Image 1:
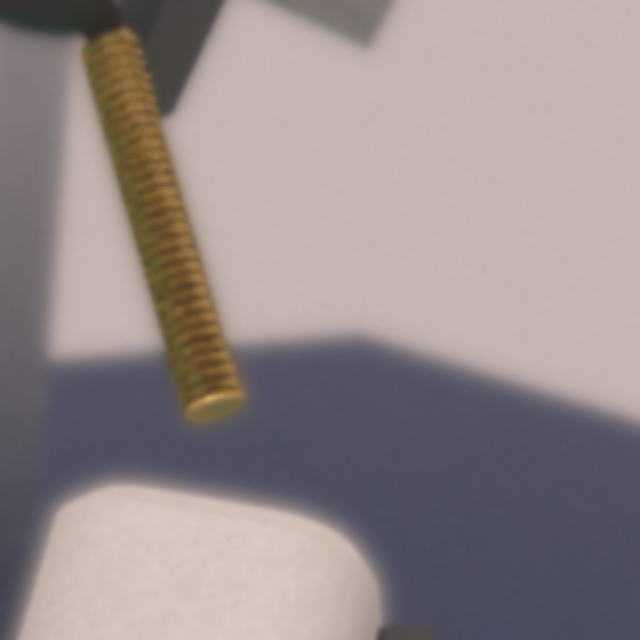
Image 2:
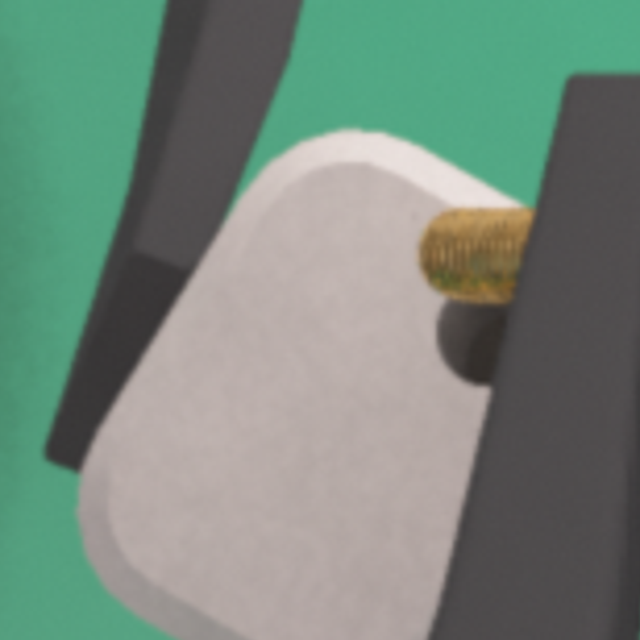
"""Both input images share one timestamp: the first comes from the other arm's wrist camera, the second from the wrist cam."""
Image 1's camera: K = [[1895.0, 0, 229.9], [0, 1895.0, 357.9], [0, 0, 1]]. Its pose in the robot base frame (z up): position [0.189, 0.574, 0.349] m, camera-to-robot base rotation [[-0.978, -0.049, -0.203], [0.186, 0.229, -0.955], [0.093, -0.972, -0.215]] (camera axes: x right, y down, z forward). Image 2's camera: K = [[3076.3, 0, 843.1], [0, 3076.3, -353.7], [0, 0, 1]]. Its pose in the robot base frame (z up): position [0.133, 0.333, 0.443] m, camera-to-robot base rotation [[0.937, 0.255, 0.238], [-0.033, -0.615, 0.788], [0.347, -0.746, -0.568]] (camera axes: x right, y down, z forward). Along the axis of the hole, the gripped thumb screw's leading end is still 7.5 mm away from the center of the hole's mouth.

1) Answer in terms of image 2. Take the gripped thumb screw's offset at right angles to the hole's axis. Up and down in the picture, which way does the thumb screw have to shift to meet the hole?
Down
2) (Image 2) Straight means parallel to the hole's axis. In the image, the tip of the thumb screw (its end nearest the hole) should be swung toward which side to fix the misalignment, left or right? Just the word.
right
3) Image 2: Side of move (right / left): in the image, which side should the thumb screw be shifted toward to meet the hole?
Right
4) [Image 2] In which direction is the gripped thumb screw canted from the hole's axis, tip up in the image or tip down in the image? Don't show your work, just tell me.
Up
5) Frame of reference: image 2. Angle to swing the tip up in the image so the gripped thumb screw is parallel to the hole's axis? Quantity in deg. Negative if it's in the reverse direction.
-6.3
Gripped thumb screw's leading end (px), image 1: (215, 411)
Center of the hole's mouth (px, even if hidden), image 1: (155, 513)
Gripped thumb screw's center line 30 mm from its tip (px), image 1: (111, 57)
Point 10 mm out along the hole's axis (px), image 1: (188, 389)
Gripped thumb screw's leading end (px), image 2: (456, 253)
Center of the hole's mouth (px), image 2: (490, 331)
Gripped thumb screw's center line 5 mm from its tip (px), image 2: (494, 254)
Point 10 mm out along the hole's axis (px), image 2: (476, 313)
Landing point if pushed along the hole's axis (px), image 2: (467, 268)
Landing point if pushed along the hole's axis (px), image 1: (190, 507)
